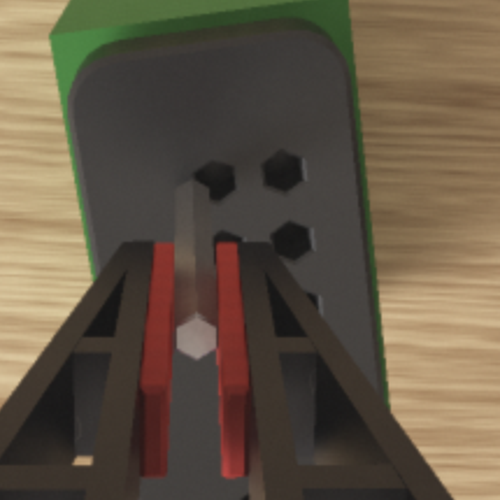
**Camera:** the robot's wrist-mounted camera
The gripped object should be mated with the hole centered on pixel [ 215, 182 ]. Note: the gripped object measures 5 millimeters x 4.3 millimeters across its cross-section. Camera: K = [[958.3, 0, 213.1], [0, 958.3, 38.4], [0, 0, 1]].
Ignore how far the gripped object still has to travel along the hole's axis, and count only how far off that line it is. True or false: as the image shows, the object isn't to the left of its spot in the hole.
False
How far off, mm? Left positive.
3 mm
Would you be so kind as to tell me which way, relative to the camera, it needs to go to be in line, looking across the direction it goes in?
Toward the camera
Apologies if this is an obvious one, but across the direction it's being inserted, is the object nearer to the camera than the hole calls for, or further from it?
further
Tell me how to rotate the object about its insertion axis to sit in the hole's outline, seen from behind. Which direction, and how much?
Counterclockwise, 8.2 degrees
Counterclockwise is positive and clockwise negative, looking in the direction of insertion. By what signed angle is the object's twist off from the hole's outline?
-8.2°
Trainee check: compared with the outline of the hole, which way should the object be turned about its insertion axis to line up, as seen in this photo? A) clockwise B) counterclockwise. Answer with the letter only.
B
